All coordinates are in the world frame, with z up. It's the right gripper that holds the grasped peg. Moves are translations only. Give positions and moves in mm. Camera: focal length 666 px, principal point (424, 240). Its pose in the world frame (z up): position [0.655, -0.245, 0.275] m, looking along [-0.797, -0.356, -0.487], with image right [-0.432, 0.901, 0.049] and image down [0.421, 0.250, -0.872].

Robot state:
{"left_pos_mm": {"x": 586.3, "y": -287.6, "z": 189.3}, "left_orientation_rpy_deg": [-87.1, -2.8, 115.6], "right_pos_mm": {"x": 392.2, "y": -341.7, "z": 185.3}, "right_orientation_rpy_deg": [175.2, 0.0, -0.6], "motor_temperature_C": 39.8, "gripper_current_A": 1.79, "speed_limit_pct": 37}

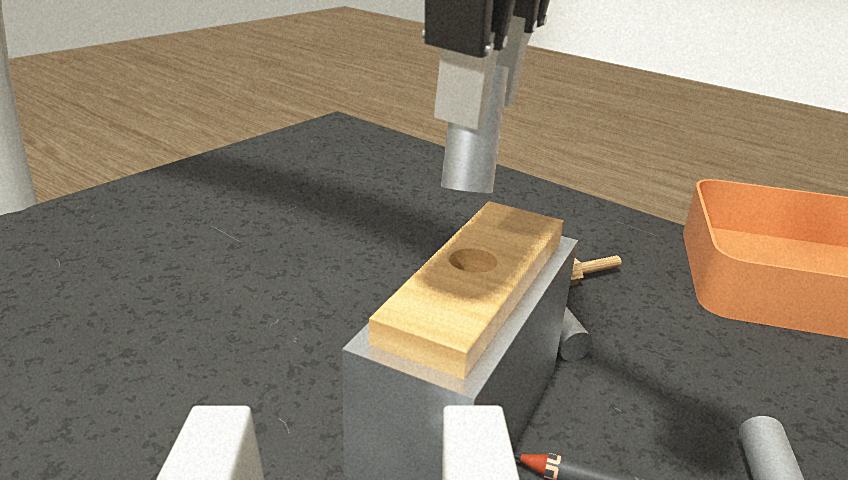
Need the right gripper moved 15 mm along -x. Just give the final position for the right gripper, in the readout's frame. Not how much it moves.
{"x": 377.2, "y": -341.7, "z": 185.3}
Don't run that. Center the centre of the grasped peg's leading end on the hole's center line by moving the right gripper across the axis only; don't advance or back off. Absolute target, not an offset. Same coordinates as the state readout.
{"x": 376.1, "y": -341.0, "z": 185.3}
